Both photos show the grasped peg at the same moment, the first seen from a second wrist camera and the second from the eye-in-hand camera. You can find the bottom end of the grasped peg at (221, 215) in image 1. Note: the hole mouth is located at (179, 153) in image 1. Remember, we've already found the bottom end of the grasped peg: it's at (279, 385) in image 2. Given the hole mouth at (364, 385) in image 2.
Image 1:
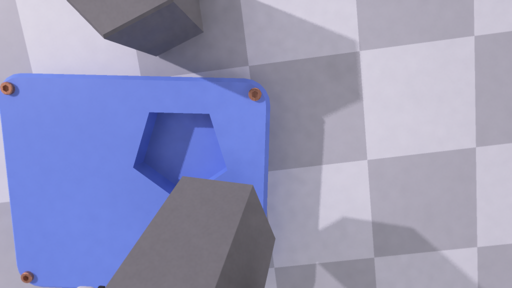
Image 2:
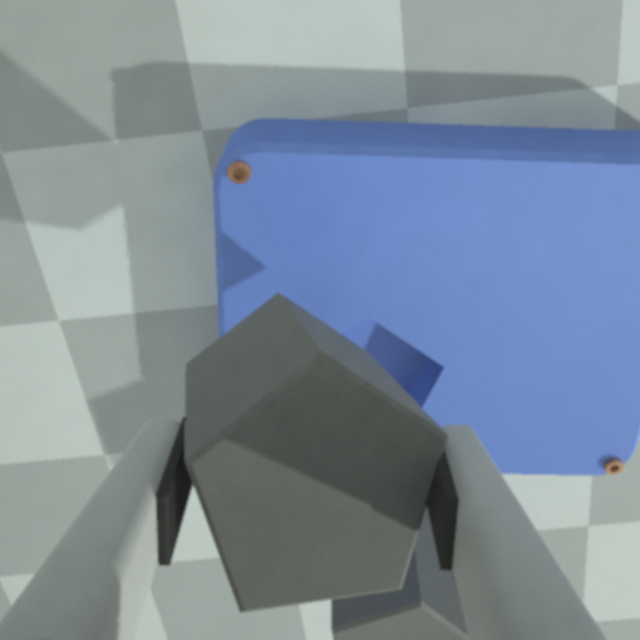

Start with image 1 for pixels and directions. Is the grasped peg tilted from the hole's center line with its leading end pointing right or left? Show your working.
Leading end at (221, 215)
20 mm back along its center line: (197, 270)
If it were straight, that would be at (211, 247)
The difference has a component of 15.6 px left
At about 3.93 px/mm, that's 15.6 / 3.93 = 4.0 mm
Its back end leans asin(4.0 / 20) = 12° that way, so its leading end points right
Final answer: right
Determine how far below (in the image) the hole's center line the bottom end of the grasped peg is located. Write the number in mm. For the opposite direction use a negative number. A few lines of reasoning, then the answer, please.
Leading end at (221, 215), hole at (179, 153)
Gap along the axis ≈ 18.8 mm
Pushed straight in, it lands at (228, 196)
Its miss has a component of 42.0 px toward the bottom of the picture
Scale that way ≈ 2.65 px/mm
Offset = 42.0 / 2.65 = 15.8 mm
Final answer: 15.8
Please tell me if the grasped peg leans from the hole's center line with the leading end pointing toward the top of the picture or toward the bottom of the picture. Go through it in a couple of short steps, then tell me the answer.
Leading end at (221, 215)
20 mm back along its center line: (197, 270)
If it were straight, that would be at (211, 247)
The difference has a component of 27.4 px toward the bottom of the picture
At about 3.66 px/mm, that's 27.4 / 3.66 = 7.5 mm
Its back end leans asin(7.5 / 20) = 22° that way, so its leading end points toward the top of the picture
Final answer: up
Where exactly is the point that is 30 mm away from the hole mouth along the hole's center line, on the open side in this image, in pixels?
(150, 175)
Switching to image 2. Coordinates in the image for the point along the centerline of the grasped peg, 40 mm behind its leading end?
(319, 483)
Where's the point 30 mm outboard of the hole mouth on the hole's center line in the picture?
(372, 496)
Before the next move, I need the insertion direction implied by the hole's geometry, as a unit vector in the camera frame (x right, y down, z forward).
[-0.01, -0.42, 0.91]
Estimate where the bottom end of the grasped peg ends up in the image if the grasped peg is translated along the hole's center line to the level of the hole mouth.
(284, 326)
